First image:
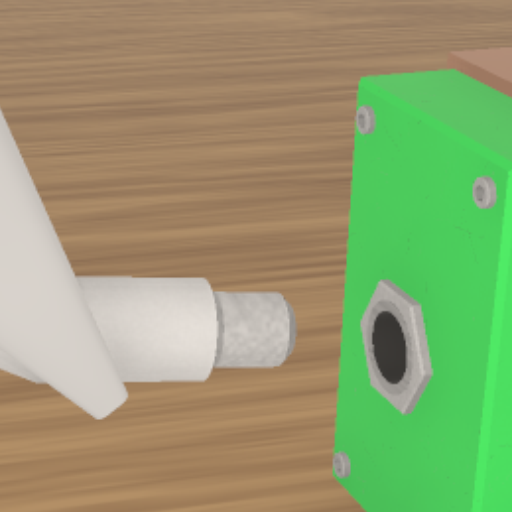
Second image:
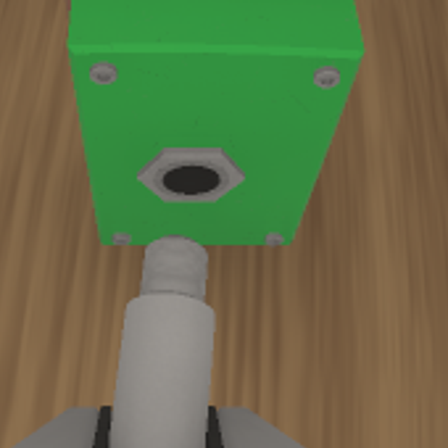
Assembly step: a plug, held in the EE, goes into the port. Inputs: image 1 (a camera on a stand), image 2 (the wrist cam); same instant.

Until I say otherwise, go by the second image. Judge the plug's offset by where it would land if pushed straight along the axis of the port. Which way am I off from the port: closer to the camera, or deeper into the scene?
Closer to the camera.
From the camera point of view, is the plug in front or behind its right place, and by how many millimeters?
In front, 4 mm
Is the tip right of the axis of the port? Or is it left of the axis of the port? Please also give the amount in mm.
3 mm left
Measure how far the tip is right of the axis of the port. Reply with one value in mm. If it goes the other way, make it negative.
-3
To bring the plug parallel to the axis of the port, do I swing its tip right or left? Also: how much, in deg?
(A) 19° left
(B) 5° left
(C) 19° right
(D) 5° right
B
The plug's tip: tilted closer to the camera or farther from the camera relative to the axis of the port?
Farther
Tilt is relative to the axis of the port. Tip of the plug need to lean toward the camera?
Yes
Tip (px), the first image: [287, 329]
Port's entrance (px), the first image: [389, 347]
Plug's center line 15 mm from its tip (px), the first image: [195, 329]
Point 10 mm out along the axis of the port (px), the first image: [332, 355]
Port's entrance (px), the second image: [191, 180]
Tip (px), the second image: [177, 246]
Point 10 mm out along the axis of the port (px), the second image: [192, 224]
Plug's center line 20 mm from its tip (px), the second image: [167, 344]
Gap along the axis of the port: 17 mm
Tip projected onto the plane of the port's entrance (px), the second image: [176, 169]
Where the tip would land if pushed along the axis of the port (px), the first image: [382, 316]
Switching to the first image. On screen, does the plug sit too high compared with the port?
Yes
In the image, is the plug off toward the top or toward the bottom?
Top
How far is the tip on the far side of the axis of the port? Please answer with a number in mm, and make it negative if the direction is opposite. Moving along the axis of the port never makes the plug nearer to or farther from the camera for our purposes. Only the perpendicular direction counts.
1
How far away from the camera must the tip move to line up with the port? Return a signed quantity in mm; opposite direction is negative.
-1
